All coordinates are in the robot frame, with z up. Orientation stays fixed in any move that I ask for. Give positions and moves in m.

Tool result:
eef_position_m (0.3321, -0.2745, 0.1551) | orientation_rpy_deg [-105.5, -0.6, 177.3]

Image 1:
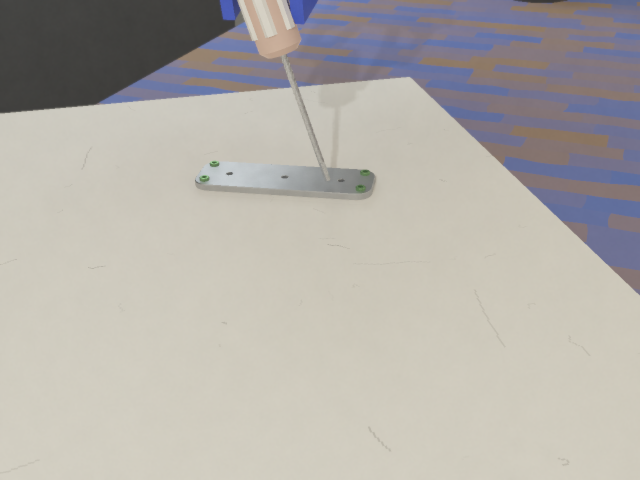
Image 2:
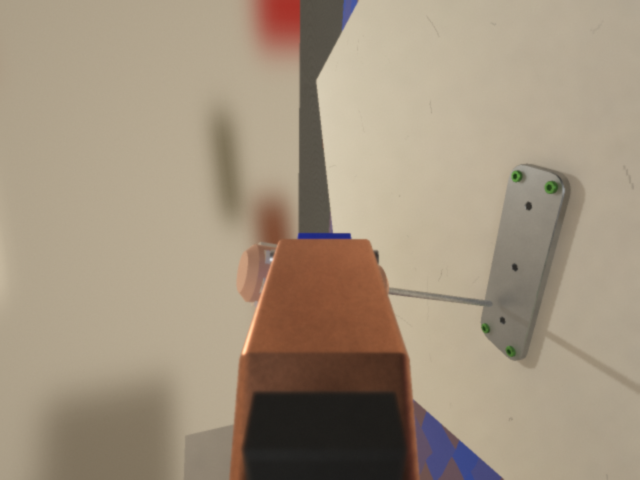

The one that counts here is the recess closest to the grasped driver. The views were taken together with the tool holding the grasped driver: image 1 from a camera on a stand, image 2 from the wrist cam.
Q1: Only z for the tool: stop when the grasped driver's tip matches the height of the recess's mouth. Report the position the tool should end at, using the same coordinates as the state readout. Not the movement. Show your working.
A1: Now at (0.3321, -0.2745, 0.1551)
Move by (0.0000, 0.0000, -0.0027)
x: 0.3321 + 0.0000 = 0.3321
y: -0.2745 + 0.0000 = -0.2745
z: 0.1551 - 0.0027 = 0.1524
Final answer: (0.3321, -0.2745, 0.1524)
